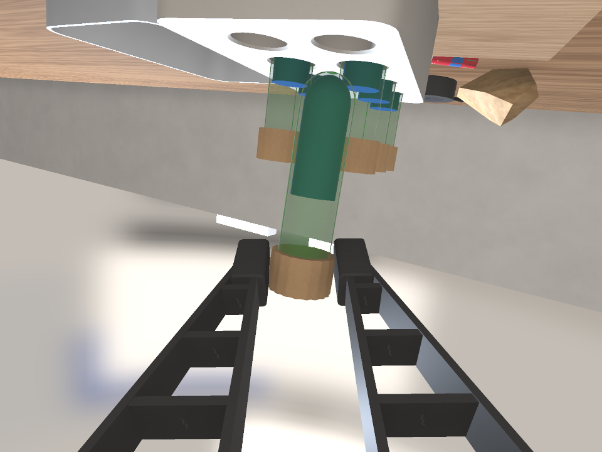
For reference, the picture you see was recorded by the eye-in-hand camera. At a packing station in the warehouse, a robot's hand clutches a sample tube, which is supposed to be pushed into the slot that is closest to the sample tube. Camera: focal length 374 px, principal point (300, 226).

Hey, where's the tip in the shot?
(332, 72)
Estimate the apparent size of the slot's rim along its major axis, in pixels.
62 px
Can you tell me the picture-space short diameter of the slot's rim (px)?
17 px
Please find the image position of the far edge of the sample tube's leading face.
(332, 74)
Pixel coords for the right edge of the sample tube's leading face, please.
(337, 73)
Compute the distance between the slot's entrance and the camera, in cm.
10.5 cm
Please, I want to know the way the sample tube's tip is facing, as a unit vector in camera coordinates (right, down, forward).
[0.15, -0.98, -0.15]
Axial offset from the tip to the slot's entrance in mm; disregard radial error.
7.0 mm
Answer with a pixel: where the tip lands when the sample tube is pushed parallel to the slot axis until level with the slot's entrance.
(336, 43)
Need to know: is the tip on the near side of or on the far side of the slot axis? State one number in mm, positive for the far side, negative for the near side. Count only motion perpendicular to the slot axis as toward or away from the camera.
-1.2
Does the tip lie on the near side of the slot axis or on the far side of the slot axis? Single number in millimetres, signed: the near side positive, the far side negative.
1.2
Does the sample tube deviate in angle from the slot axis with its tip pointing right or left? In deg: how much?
right, 1 deg
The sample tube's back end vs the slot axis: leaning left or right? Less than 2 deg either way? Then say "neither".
neither
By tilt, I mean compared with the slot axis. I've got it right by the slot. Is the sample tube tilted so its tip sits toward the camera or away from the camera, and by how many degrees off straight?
Tip away from the camera, 4°
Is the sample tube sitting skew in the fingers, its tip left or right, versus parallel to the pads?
right
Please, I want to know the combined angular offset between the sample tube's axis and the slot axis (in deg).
4 deg
